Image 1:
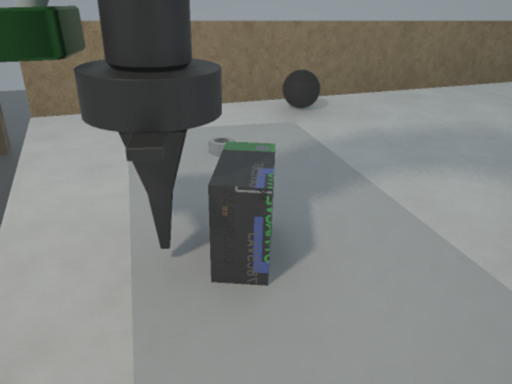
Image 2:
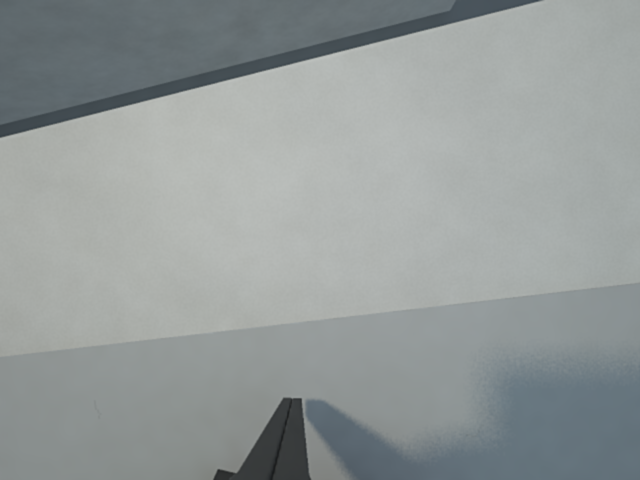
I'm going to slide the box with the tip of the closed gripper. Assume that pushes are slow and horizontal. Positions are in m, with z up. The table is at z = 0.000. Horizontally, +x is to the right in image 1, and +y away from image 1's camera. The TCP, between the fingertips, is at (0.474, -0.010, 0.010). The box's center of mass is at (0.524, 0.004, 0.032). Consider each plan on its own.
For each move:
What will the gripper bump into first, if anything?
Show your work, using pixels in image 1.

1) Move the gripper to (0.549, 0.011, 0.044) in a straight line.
Path of the gripper's tip: (165, 247) to (284, 187)
Height above the table: 0.010 m to 0.044 m
After 0.025 m, a finger hits the box at (214, 169).
Answer: The box

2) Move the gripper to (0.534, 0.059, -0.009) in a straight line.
Path of the gripper's tip: (165, 247) to (258, 221)
Height above the table: 0.010 m to -0.009 m
After 0.031 m, a finger hits the box at (218, 160).
Answer: The box

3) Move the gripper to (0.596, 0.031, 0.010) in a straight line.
Path of the gripper's tip: (165, 247) to (344, 219)
Height above the table: 0.010 m to 0.010 m
After 0.022 m, a finger hits the box at (215, 170).
Answer: The box
